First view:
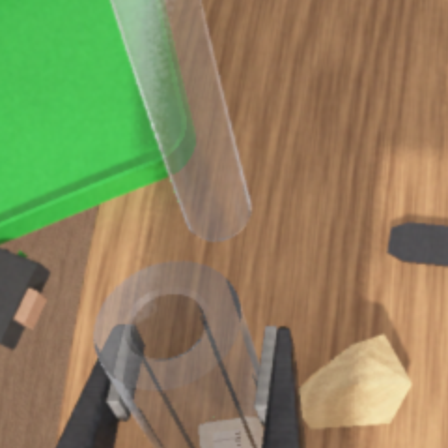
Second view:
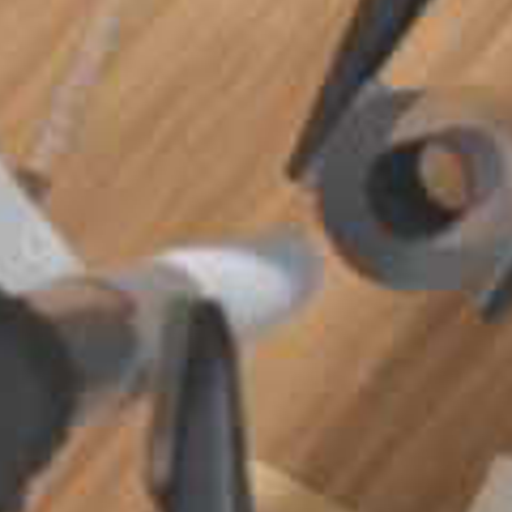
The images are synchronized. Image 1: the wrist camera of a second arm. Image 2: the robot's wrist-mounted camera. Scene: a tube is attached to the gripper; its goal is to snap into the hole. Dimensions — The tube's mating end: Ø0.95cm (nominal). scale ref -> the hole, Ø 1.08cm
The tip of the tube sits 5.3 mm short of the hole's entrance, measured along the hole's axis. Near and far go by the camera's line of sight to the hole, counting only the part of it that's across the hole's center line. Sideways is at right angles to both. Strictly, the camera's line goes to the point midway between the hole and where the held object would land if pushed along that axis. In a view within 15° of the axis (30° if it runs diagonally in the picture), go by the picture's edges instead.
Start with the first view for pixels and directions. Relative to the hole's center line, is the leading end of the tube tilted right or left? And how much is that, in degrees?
1° right

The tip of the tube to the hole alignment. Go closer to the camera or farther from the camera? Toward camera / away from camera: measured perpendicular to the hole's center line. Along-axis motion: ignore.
closer

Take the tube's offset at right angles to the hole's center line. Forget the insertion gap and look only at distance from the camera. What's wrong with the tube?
Too far from the camera.

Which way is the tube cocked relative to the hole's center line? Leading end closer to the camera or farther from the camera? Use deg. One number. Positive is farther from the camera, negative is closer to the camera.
2

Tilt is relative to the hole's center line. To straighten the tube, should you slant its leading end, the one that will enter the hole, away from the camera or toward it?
toward

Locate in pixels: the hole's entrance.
(166, 322)

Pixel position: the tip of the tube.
(219, 216)

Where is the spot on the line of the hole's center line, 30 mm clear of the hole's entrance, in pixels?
(100, 168)

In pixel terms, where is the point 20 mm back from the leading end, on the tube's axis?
(189, 115)

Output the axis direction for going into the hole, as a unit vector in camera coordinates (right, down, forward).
[0.01, 0.58, 0.81]

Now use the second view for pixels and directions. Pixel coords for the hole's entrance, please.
(415, 191)

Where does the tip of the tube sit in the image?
(277, 271)

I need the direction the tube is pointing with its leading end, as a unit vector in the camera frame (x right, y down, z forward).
[0.02, -0.04, 1.00]

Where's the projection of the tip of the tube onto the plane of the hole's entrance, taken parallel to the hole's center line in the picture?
(288, 266)

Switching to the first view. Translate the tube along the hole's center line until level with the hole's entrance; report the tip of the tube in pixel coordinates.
(226, 240)

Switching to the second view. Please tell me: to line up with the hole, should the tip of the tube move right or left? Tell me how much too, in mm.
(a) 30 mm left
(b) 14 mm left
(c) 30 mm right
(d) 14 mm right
d

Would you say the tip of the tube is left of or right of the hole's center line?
left
